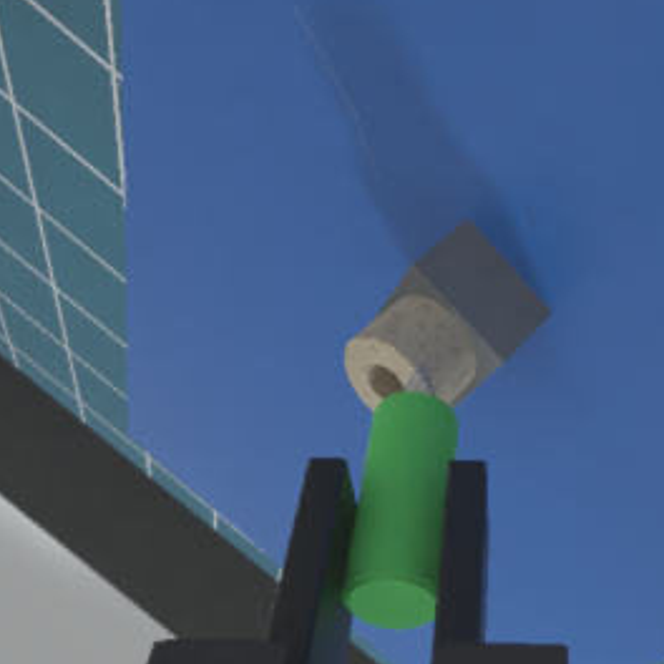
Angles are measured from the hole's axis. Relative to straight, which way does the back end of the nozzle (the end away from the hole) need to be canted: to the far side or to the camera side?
Far side
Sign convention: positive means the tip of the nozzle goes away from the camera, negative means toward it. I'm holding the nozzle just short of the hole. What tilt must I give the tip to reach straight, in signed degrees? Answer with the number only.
-22
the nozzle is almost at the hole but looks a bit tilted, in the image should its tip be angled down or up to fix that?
its tip should be angled down.
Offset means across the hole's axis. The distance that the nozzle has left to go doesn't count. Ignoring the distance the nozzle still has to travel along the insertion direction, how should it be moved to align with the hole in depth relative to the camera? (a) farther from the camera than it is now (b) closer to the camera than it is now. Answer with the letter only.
a
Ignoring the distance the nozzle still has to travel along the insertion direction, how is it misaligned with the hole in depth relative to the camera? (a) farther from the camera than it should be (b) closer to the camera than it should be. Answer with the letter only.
b
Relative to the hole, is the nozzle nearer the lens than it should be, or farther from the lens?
Nearer
